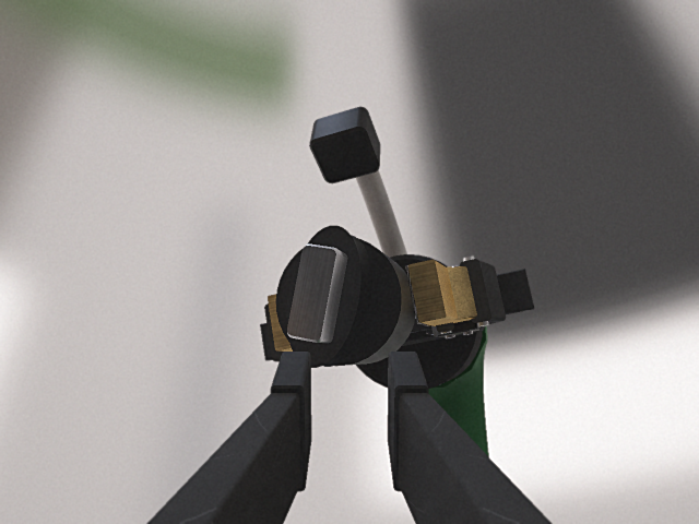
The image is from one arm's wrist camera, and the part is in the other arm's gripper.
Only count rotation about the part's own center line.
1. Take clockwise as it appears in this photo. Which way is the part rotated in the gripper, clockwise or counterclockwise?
Clockwise
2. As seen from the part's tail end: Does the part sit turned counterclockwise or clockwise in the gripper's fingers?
Counterclockwise
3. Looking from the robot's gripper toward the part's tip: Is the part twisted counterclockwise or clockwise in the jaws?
Counterclockwise
